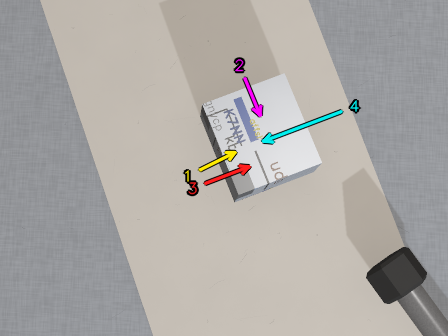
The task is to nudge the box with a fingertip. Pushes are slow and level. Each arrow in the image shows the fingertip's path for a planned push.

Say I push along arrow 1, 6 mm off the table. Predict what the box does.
It slides along with almost no turn.
